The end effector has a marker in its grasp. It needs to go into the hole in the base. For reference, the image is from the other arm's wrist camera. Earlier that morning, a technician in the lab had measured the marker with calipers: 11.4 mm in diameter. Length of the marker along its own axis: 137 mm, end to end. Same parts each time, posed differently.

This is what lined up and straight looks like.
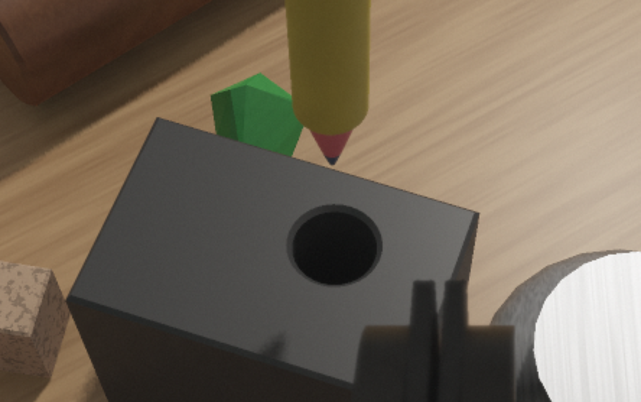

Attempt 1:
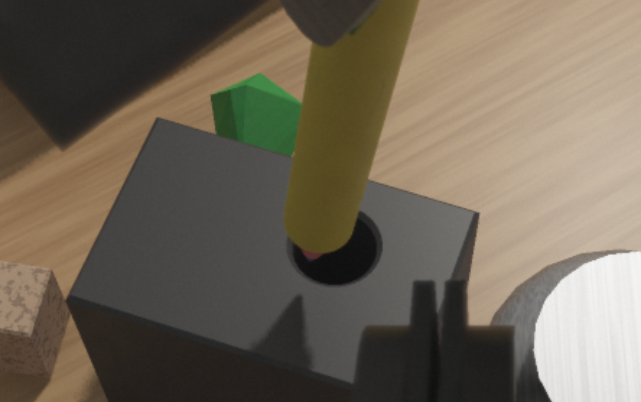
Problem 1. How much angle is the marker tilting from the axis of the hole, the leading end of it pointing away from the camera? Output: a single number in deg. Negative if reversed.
7

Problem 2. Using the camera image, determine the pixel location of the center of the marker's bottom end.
[310, 258]

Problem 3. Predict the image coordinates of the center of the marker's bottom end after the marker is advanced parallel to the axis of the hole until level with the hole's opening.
[311, 275]

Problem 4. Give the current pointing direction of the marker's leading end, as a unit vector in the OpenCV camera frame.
[-0.16, 0.28, 0.95]

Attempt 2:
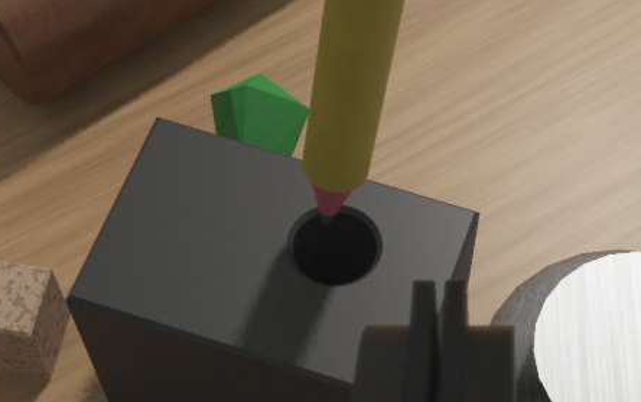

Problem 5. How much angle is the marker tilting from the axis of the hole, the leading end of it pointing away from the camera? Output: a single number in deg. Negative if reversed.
-6

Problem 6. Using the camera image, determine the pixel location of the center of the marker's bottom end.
[325, 221]

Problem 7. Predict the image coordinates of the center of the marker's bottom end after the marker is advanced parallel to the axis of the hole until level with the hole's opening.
[325, 222]

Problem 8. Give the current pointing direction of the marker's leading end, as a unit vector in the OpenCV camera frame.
[-0.16, 0.49, 0.86]

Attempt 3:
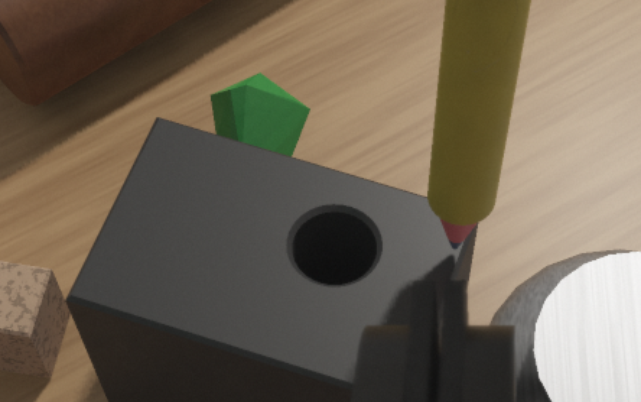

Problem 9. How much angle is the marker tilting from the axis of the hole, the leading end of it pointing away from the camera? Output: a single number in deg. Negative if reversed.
-2

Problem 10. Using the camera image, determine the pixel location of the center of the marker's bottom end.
[454, 246]

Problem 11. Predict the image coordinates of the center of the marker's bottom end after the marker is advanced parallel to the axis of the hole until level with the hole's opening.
[454, 251]

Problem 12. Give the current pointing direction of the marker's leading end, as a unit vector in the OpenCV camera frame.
[-0.04, 0.43, 0.90]
